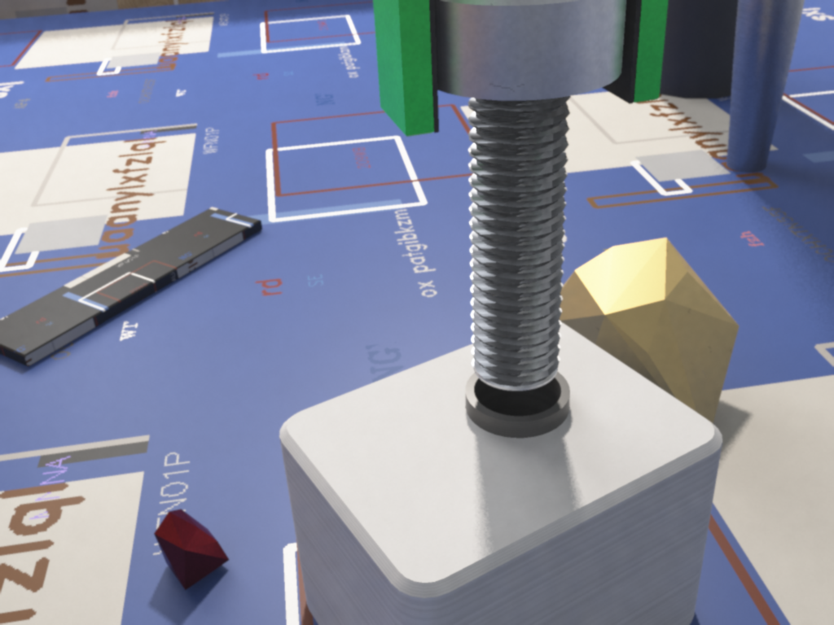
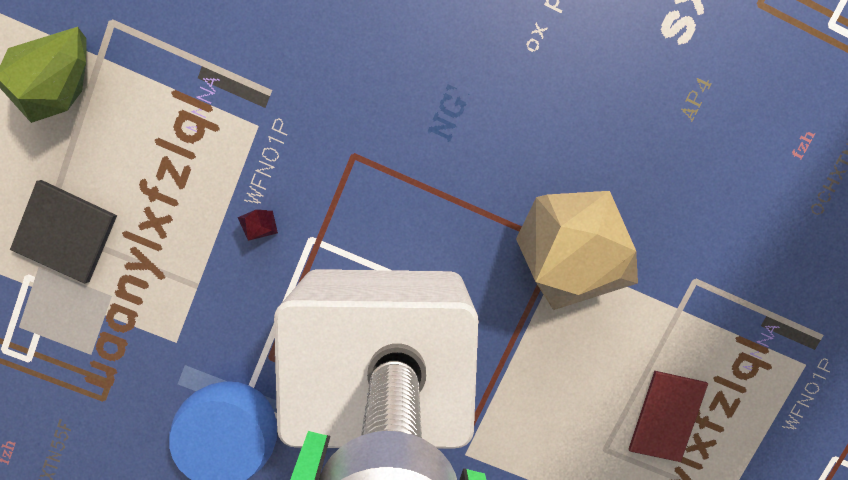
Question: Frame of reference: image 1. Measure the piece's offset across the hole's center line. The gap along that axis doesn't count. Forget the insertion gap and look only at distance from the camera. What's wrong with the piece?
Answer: Too close to the camera.
